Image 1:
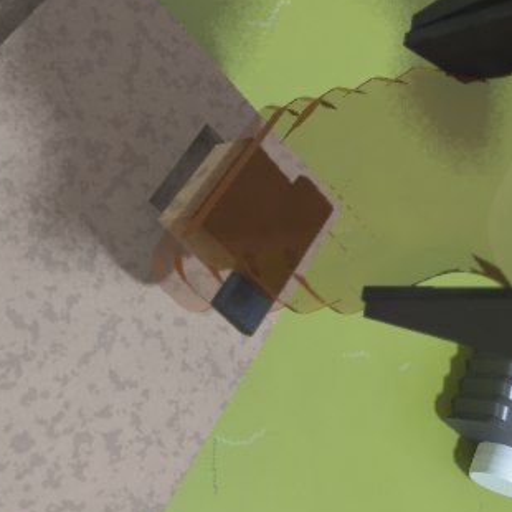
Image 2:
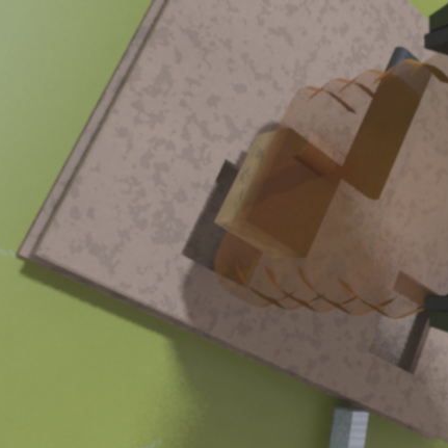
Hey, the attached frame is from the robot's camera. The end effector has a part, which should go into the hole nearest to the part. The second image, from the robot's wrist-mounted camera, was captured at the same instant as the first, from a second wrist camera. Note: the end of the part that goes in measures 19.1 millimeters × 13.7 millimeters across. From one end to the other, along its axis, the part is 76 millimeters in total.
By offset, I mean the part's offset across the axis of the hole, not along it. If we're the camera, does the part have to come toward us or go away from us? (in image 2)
toward us
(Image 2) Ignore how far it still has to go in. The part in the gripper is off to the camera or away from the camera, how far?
Away from the camera, 3 mm.
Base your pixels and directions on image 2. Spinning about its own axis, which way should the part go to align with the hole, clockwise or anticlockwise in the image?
It should go anticlockwise.
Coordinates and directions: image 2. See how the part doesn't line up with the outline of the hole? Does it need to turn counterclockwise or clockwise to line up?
counterclockwise
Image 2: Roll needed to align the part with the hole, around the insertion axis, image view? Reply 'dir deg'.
ccw 2
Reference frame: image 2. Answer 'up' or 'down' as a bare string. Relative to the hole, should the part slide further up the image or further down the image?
down
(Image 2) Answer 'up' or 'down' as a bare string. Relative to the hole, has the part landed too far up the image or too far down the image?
up
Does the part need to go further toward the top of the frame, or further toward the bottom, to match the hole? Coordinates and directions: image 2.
Further toward the bottom
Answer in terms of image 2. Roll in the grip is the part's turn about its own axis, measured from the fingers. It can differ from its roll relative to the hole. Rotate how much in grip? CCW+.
+27°
